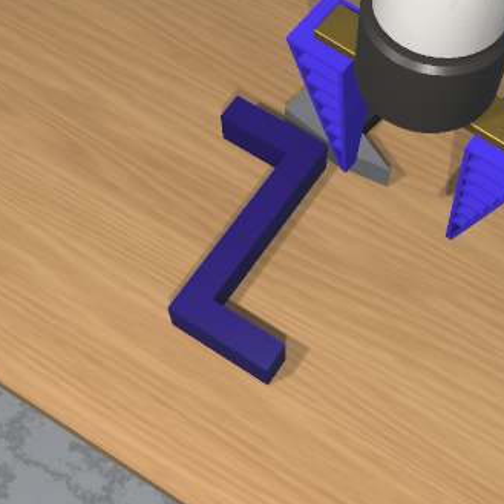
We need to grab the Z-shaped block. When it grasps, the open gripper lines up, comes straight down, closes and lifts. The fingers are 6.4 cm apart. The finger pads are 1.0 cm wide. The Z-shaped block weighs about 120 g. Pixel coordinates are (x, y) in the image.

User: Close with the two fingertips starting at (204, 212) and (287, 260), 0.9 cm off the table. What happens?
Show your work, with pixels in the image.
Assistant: Way in: clear.
The fingers overlap it by 1.9 cm from their tips.
Width at the pads: 1.9 cm
Once gripped, the pads press on it head-on.
Weight: about 120 g
Center of mass: (251, 233), 0.2 cm horizontally from the middle of where it's gripped
The pads can hold that.
Answer: It's held firmly, and lifts cleanly.
